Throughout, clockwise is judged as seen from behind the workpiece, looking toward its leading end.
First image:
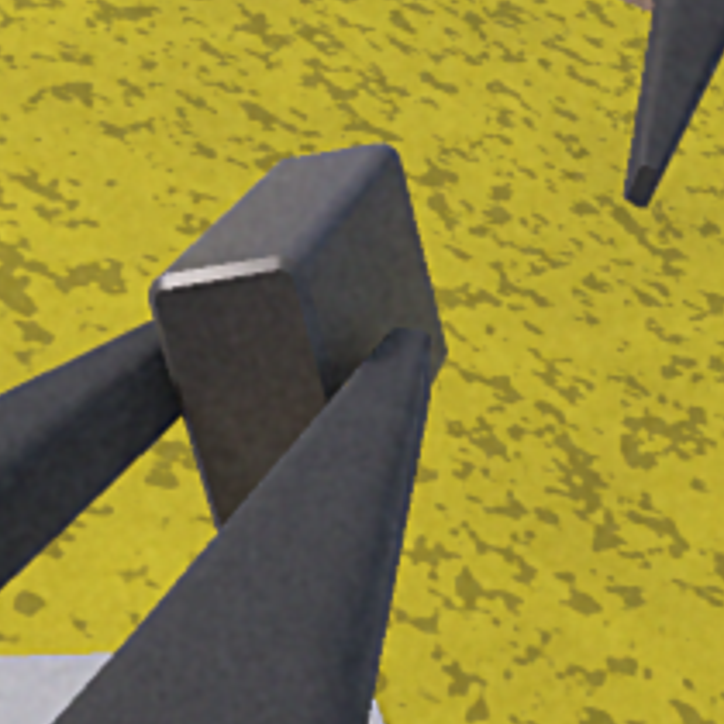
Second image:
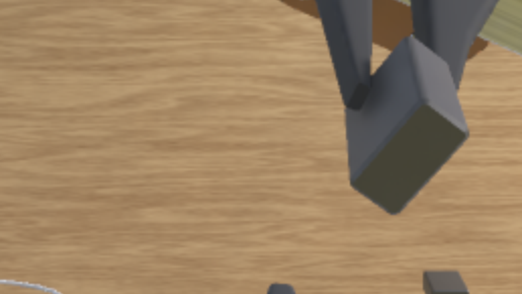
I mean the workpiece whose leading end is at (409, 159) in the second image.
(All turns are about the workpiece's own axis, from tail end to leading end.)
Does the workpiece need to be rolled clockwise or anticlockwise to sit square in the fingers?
clockwise
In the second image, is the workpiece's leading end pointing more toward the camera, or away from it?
toward
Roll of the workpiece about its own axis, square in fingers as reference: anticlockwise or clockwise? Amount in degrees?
anticlockwise, 14°
